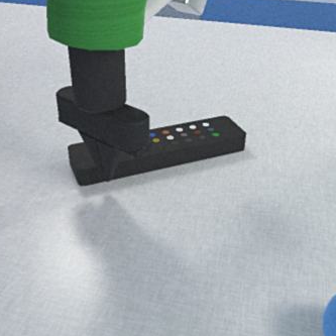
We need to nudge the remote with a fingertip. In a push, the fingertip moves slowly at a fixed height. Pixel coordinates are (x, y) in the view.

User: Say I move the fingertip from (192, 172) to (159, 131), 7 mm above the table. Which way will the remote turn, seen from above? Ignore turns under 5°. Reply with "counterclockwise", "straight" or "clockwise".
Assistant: counterclockwise
